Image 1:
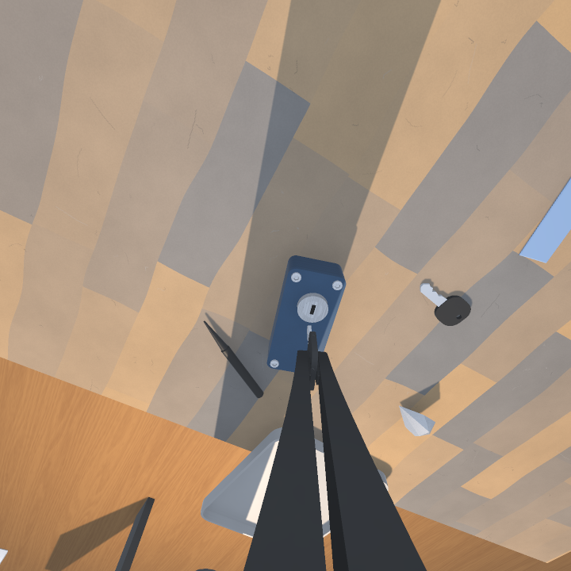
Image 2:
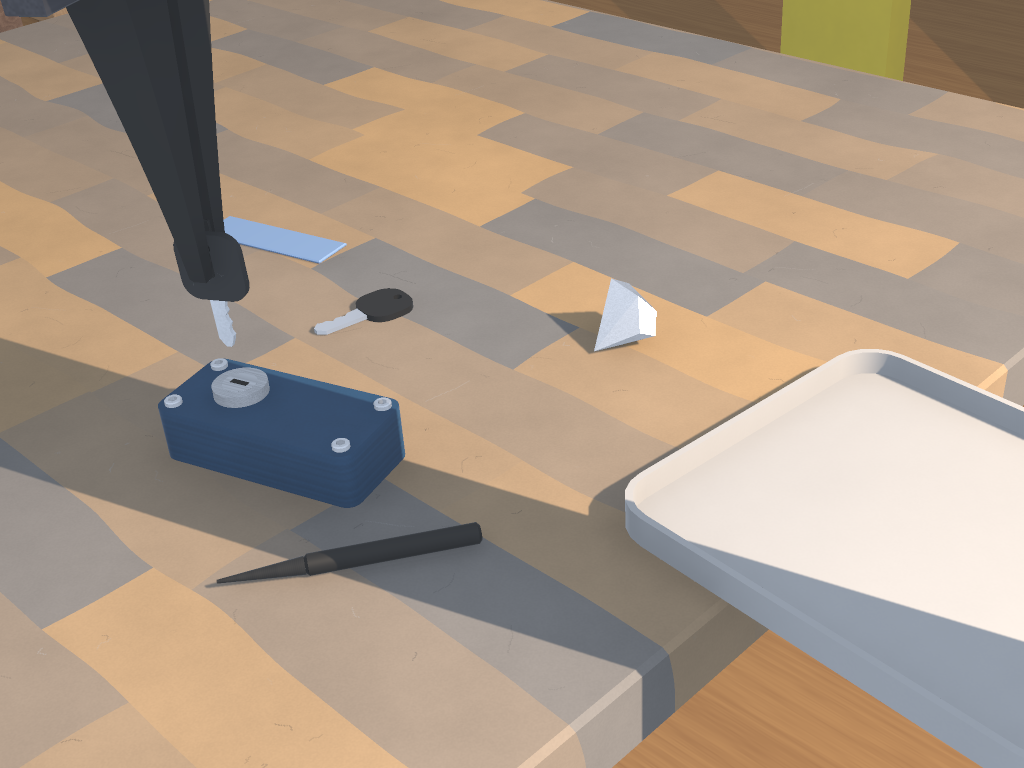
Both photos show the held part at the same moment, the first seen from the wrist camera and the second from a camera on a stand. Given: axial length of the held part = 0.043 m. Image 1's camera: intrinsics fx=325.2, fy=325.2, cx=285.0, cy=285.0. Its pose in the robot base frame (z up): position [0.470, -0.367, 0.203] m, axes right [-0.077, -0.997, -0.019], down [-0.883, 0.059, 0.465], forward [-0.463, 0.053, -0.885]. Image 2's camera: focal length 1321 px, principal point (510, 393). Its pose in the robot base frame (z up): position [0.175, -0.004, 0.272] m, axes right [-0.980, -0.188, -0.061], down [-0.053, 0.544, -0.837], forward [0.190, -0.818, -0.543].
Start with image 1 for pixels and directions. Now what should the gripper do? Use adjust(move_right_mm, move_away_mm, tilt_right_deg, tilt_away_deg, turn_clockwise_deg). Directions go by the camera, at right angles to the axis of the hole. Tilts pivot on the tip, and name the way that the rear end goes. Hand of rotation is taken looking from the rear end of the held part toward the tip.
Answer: adjust(3.4, -1.1, 0, 2, 8)
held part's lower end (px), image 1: (308, 327)
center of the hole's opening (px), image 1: (312, 309)
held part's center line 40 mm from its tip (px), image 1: (312, 372)
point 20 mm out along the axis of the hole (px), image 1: (314, 327)
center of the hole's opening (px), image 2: (239, 382)
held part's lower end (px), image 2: (230, 345)
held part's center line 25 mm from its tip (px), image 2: (215, 281)
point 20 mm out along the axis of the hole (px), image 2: (229, 333)
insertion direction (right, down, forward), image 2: [0.06, 0.84, 0.54]
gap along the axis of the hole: 0.0175 m
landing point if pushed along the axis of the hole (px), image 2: (239, 387)
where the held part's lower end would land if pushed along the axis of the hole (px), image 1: (307, 311)
